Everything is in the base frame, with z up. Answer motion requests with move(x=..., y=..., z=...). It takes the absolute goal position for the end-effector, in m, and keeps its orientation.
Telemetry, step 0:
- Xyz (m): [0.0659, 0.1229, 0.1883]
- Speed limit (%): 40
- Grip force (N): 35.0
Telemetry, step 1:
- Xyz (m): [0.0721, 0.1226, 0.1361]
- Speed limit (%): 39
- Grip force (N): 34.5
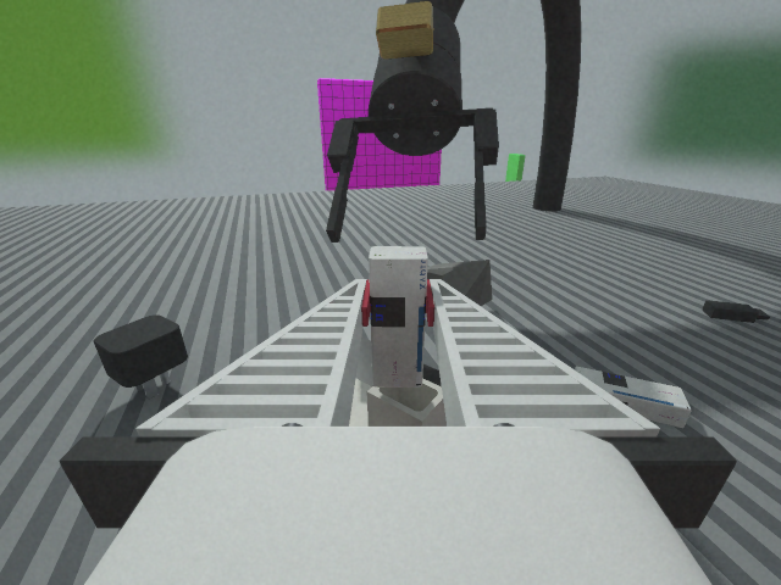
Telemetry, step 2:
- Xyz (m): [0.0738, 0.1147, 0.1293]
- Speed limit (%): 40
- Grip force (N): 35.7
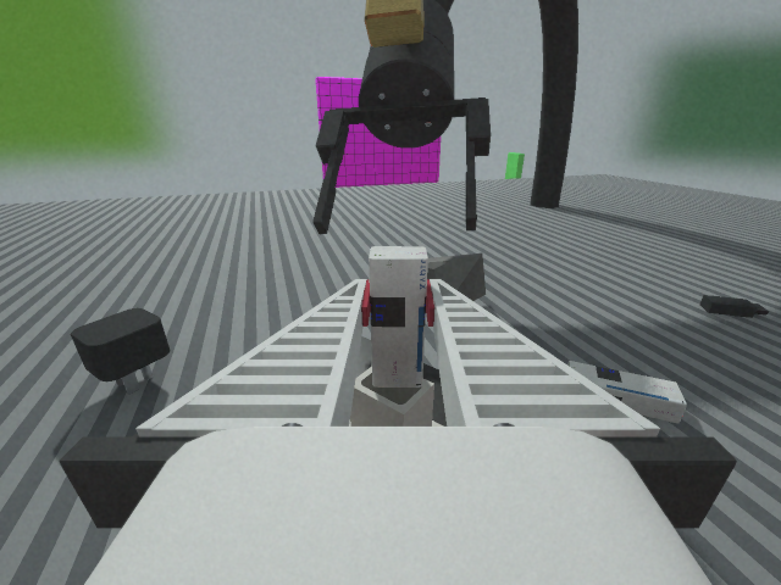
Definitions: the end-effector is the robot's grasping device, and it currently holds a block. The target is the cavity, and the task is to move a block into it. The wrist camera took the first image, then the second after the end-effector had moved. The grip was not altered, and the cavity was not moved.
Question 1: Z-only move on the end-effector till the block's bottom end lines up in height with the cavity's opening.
move(x=0.0738, y=0.1147, z=0.1281)
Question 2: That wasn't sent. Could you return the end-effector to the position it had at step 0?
move(x=0.0659, y=0.1229, z=0.1883)
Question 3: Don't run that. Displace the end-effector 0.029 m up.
move(x=0.0738, y=0.1147, z=0.1583)
